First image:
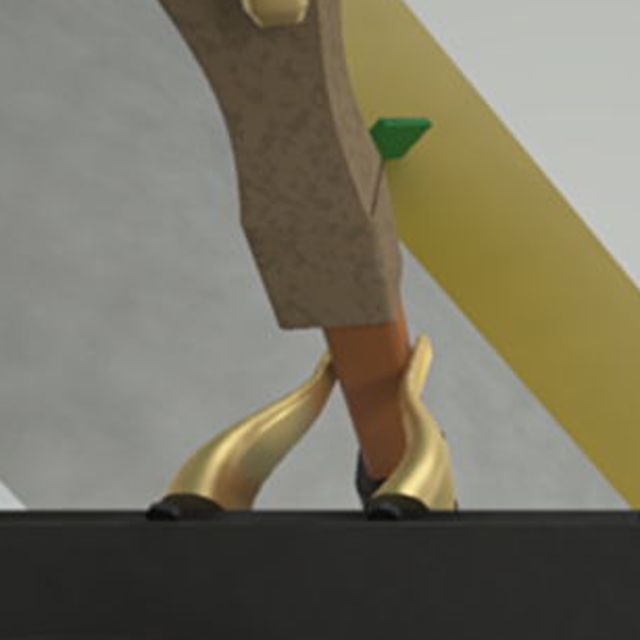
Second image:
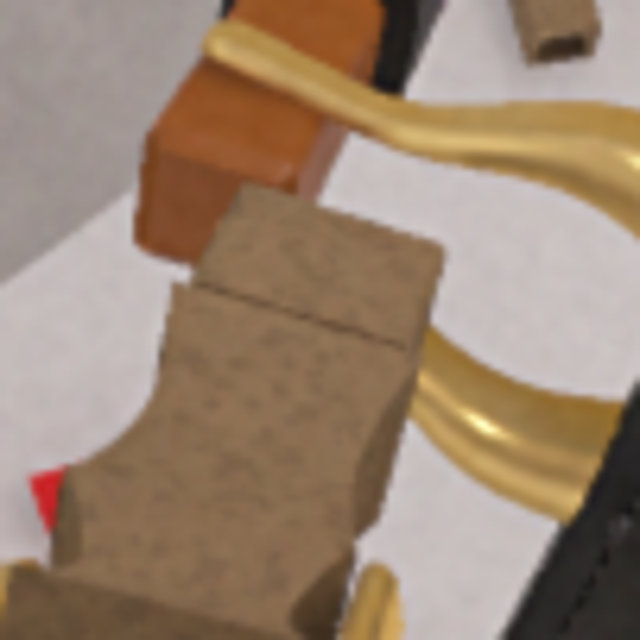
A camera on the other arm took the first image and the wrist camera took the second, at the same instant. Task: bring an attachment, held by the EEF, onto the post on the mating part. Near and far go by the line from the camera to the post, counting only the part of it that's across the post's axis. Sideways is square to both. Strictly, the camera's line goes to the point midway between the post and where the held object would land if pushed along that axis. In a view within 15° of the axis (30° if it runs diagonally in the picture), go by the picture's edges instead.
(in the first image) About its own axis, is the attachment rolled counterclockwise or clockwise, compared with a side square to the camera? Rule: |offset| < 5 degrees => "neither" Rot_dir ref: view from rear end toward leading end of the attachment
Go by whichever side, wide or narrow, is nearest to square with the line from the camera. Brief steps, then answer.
Across its leading end, its midline runs from (288, 297) to (400, 289)
Square to the camera, that would run from (288, 305) to (399, 281)
So it's rolled about 15° clockwise
So: clockwise
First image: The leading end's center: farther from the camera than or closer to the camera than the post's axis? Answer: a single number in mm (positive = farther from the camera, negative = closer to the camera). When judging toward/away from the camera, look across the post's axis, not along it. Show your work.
The first image: leading end at (345, 293), post at (359, 298)
The second image: leading end at (326, 299), post at (210, 216)
Let g be the gap along the axis, d the offset away from the first image's camera, and s the offset to the right in the first image
s ≈ -2.3 mm
In the first image it looks 1.5 mm out along the axis: 0.82 g + 0.58 d + 0.01 s = 1.5
In the second image it looks 13.1 mm across the axis (right is positive): -0.86 d - 0.51 s = 13.1
Solving: g = 11.7 mm, d = -13.9 mm
So: -13.9
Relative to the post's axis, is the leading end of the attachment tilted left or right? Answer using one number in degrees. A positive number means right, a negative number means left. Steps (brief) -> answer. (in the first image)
Leading end at (345, 293)
30 mm back along its center line: (302, 137)
If it were straight, that would be at (302, 137)
The difference has a component of 0.3 px right
At about 6.82 px/mm, that's 0.3 / 6.82 = 0.0 mm
Its rear end leans asin(0.0 / 30) = 0° that way
So: 0
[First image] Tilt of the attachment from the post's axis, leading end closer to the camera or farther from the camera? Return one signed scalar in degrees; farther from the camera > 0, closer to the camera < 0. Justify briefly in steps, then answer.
If it were straight, the attachment would be seen about 55° from end-on
It's seen about 55° from end-on
Its rear end leans 55 - 55 = 0°
So: 0
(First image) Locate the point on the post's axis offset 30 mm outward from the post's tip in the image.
(325, 167)
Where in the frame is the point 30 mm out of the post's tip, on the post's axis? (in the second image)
(128, 356)
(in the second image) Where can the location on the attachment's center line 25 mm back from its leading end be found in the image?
(271, 427)
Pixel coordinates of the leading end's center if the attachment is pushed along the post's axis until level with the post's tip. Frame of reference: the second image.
(349, 248)
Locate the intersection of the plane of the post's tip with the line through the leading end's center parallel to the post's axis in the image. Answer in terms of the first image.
(358, 341)
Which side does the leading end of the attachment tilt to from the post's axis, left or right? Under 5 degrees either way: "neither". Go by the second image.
neither
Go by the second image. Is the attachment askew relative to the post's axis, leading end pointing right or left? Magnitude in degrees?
0 degrees
